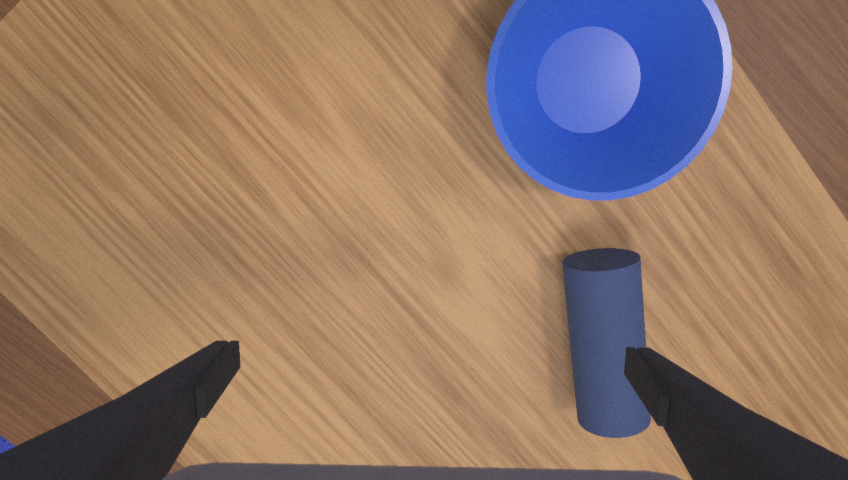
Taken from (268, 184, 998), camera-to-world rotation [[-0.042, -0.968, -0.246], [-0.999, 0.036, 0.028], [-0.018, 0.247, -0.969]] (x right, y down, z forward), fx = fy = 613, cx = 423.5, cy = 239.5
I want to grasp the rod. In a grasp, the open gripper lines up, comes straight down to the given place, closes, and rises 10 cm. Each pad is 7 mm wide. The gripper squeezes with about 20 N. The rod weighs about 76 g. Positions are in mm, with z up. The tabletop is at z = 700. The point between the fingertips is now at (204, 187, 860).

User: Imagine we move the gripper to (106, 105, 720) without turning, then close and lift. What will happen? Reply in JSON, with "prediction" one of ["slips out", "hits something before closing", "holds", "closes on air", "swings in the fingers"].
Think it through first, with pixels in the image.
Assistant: Open fingertips: (511, 410) and (700, 413)
Their height above the table: 20 mm
Way in: clear.
The fingers overlap it by 15 mm from their tips.
Width at the pads: 35 mm
Once gripped, the pads press on it about 10° from head-on.
Weight: about 76 g
Center of mass: (607, 341), 38 mm horizontally from the middle of where it's gripped
The pads can hold that.
Answer: {"prediction": "holds"}

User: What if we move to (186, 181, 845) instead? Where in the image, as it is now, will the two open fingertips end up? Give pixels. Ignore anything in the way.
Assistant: (287, 389) and (628, 395)

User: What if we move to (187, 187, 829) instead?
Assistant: (278, 361) and (591, 366)
